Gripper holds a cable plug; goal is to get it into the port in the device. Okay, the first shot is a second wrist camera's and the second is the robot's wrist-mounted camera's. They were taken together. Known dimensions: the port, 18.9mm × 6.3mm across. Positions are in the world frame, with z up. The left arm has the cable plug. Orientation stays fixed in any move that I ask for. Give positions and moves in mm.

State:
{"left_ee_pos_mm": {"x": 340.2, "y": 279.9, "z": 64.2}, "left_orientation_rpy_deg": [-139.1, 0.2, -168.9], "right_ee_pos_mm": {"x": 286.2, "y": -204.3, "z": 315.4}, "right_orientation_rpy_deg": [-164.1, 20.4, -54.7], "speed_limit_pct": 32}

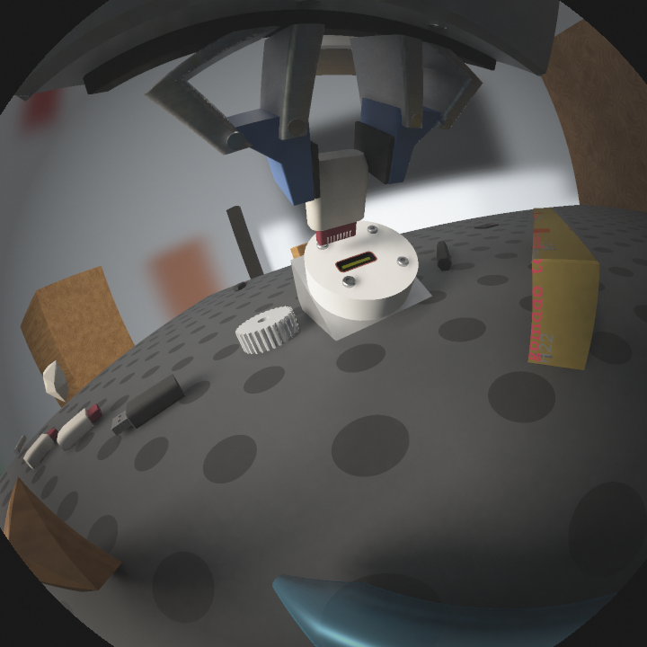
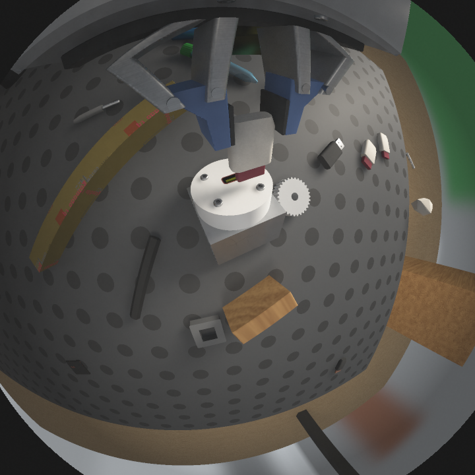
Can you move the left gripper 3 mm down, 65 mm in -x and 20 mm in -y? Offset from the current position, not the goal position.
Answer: {"x": -65.0, "y": -20.0, "z": -3.0}
